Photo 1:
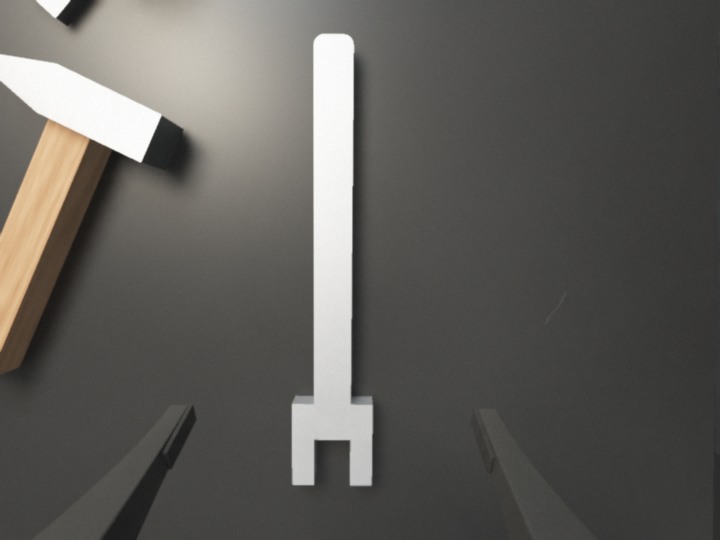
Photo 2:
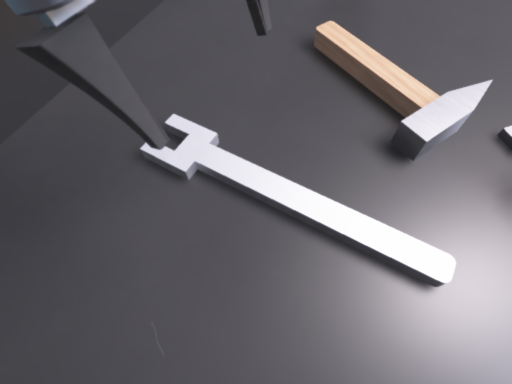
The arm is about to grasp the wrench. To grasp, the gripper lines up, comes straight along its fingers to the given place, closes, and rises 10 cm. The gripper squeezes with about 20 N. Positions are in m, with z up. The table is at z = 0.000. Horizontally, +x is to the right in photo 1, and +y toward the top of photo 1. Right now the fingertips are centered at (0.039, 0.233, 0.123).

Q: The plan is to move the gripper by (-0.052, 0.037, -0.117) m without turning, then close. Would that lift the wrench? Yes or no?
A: No

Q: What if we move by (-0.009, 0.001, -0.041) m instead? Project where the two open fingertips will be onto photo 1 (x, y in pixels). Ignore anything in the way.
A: (210, 373) and (430, 375)

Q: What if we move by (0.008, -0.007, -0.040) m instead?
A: (246, 390) and (466, 393)

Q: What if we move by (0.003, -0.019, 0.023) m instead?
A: (176, 496) and (498, 500)

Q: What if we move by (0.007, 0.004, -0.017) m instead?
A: (228, 385) and (477, 388)
